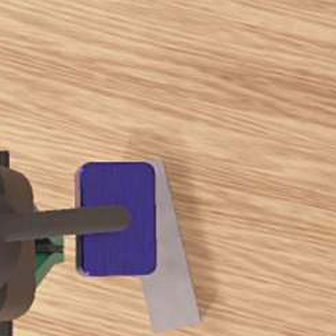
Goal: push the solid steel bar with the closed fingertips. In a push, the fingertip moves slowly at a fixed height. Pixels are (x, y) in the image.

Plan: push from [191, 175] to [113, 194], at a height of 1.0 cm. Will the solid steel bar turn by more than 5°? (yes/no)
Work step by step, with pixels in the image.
In the image, it goes mostly left.
The center of mass is at [158, 245].
The push's line passes above the center of mass.
Pushing left, above the center of mass, turns it counterclockwise.
Answer: yes
